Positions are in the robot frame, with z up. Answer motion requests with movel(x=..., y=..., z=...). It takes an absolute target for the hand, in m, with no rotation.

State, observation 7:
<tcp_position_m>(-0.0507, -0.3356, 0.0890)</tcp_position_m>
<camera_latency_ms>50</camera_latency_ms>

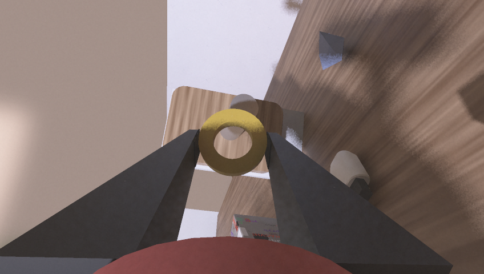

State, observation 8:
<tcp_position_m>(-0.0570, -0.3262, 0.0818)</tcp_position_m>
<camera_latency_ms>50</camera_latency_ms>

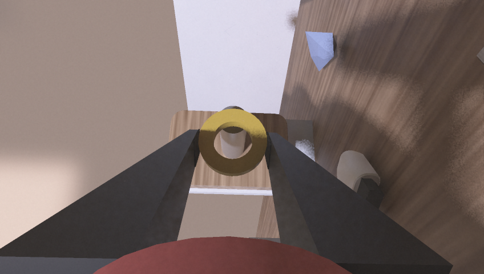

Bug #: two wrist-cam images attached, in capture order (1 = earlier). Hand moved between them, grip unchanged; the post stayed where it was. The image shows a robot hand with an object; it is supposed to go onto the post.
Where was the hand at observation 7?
(-0.0507, -0.3356, 0.0890)

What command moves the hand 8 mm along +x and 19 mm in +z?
movel(x=-0.0490, y=-0.3262, z=0.1008)
